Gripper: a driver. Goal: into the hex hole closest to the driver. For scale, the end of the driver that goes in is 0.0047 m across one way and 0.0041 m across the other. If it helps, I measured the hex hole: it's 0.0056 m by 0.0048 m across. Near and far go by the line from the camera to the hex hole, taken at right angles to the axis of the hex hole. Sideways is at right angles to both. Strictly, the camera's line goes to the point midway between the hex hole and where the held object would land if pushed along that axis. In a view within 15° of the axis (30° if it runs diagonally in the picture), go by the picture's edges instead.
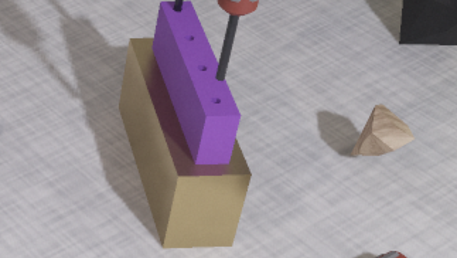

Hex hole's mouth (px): [215, 100]
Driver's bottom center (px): [219, 78]
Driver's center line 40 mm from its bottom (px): [235, 12]
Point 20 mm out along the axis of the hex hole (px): [222, 69]
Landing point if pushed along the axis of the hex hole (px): [213, 108]

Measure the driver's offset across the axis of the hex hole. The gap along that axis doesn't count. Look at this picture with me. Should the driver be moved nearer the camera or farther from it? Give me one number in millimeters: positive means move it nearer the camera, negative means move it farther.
-7 mm

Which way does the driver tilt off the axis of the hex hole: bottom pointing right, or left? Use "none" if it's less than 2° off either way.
none

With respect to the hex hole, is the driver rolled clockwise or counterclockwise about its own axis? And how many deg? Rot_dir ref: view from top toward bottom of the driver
Hard to tell from this view: somewhere between 54° clockwise and 7° counterclockwise. A closer look or another angle would help.
